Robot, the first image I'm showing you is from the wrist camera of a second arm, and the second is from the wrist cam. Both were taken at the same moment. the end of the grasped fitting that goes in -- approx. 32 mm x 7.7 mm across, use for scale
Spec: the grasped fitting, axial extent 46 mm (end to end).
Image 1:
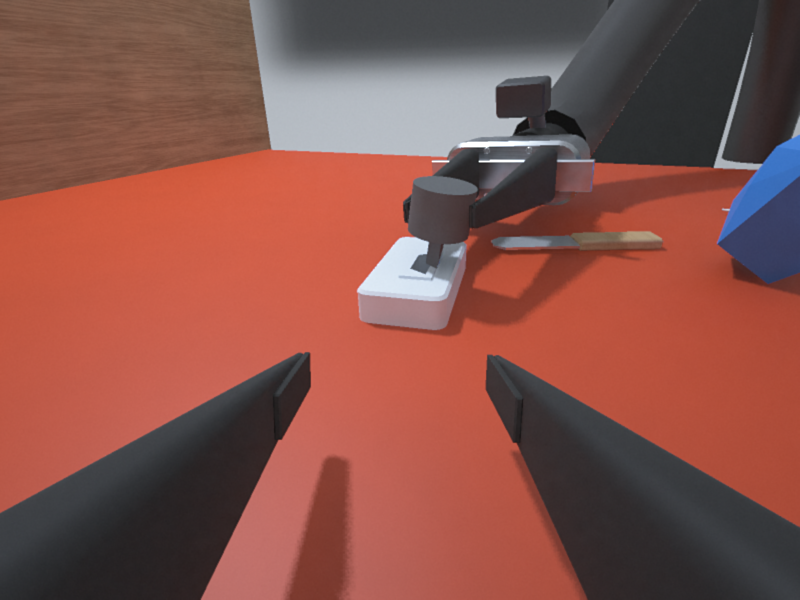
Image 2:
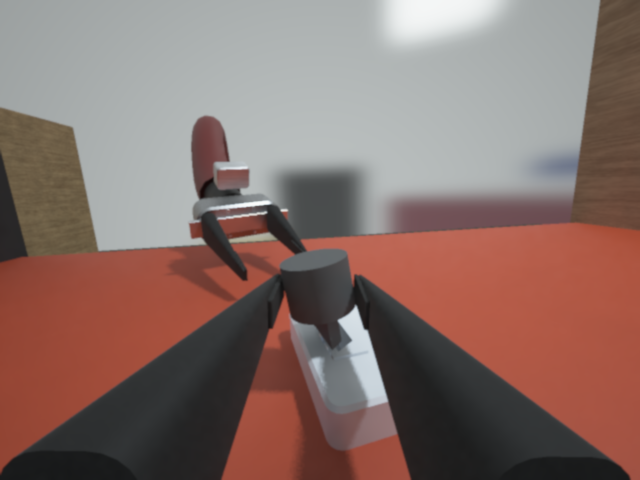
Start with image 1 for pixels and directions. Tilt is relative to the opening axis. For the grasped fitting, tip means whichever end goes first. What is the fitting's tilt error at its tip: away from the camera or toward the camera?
The tip is off by 3.1° away from the camera.

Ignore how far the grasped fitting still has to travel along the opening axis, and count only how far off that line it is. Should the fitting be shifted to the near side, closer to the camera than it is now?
Yes

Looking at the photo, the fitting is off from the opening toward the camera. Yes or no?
No
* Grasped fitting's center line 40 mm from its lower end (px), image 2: (315, 268)
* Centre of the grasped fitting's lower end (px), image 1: (434, 257)
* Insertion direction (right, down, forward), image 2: [0.04, 0.98, 0.19]
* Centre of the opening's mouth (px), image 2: (336, 331)
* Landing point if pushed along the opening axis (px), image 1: (434, 260)
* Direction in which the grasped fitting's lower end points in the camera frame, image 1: [-0.10, 0.86, 0.50]

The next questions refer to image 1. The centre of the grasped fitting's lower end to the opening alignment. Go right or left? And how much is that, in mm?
Left, 7 mm

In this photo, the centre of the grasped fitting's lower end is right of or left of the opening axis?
Right
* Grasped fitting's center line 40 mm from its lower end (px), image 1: (443, 195)
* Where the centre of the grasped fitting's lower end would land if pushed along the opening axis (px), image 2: (328, 337)
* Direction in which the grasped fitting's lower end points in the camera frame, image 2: [0.18, 0.96, 0.20]
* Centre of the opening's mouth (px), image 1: (423, 262)

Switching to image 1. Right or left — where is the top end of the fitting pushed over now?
It is pushed over to the right.
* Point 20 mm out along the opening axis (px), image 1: (423, 231)
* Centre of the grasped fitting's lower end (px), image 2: (328, 334)

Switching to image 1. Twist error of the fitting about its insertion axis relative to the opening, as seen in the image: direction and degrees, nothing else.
counterclockwise 3.2°

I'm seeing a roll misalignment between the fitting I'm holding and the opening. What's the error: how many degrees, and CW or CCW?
3.2° CCW
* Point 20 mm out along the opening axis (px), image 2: (335, 300)
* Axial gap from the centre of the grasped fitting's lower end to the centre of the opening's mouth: 2 mm

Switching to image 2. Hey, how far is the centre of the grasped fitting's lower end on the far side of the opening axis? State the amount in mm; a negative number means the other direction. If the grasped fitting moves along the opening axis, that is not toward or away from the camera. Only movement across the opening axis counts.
-6

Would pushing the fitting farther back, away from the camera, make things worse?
No
